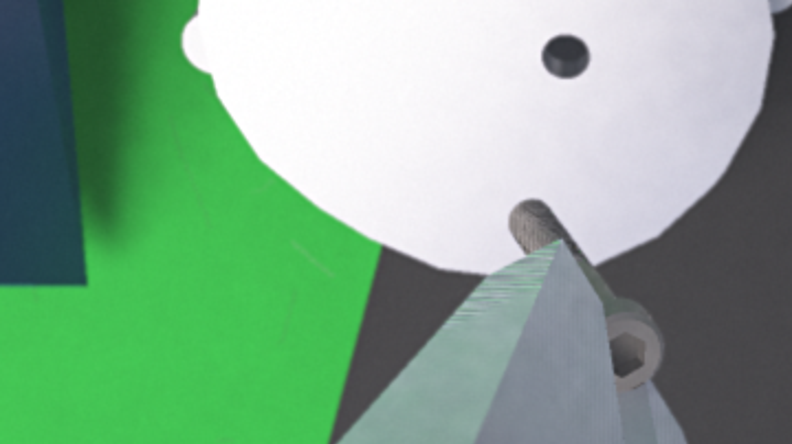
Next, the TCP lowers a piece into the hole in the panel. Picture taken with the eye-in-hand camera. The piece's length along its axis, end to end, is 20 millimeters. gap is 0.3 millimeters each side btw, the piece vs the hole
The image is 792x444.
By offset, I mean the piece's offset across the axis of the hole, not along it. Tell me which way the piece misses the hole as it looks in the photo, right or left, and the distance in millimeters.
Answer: Left, 1.2 millimeters

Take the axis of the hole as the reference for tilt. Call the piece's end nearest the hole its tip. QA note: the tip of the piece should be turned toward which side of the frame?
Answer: Right

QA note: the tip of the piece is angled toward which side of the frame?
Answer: Left

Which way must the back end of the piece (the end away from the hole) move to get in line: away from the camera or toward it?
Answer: Away from the camera

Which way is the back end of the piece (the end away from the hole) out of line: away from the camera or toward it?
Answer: Toward it

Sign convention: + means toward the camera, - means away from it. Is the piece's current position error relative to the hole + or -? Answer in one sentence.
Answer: The error is -.
